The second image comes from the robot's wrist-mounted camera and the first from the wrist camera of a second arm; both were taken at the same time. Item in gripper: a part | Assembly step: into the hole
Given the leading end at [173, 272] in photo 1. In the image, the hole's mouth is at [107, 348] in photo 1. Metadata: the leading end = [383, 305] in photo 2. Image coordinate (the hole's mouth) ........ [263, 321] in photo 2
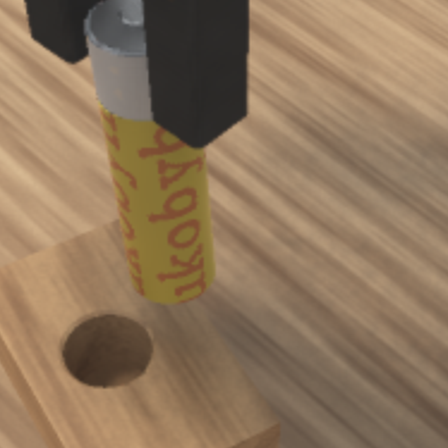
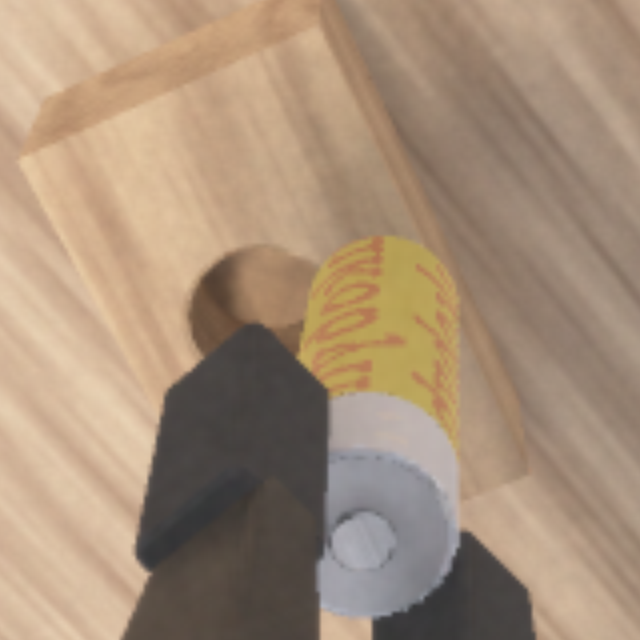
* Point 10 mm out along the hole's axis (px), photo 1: [101, 313]
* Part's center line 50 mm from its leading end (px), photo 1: [138, 19]
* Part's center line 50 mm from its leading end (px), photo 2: [362, 536]
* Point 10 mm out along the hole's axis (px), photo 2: [259, 362]
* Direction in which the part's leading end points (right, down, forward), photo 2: [0.04, -0.42, 0.91]
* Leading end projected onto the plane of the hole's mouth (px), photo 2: [383, 262]
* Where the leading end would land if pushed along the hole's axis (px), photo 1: [176, 313]
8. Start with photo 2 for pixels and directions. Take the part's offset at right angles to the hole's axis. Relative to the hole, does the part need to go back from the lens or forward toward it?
Back from the lens, 7.1 mm.
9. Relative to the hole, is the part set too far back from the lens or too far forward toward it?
Too far forward toward the lens, 7.1 mm.
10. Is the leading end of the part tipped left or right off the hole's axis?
Right
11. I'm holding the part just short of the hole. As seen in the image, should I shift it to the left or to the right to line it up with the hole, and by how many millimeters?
To the left, 11.8 mm
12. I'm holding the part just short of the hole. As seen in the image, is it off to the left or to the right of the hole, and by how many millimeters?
To the right, 11.8 mm
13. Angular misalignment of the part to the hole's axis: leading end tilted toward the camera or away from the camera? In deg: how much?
Away, 3°
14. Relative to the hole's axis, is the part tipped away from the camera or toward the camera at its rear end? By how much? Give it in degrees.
Toward, 3°
